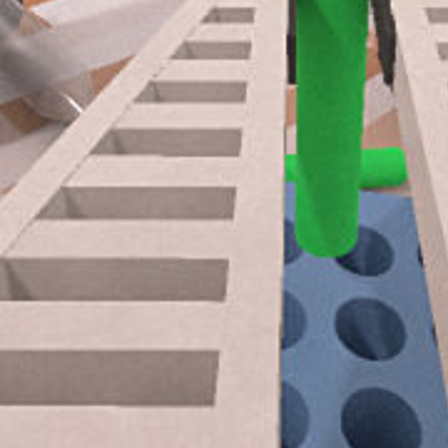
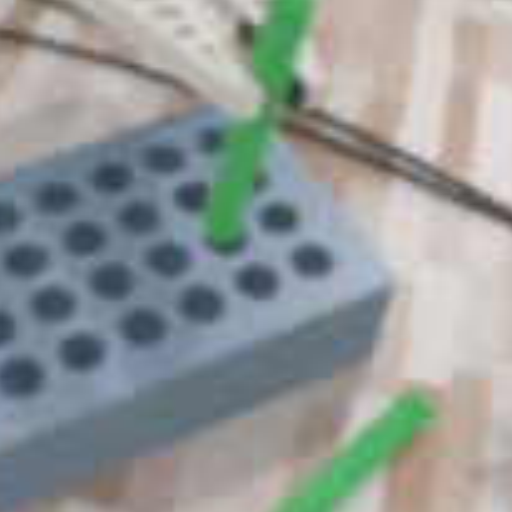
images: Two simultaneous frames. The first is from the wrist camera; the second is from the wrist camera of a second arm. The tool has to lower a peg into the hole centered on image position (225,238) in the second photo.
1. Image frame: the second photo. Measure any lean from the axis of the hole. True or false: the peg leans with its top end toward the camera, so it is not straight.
False

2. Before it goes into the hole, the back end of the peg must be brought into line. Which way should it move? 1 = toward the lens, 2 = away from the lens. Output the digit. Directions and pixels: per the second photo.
1

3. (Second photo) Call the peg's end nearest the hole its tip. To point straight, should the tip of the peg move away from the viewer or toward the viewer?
away

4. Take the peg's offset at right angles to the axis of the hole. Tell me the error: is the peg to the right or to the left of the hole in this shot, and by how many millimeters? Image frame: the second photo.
To the left, 2 millimeters

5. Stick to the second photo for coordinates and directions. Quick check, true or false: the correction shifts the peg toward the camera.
False

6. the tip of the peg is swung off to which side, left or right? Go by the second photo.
left

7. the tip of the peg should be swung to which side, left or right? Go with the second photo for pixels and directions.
right
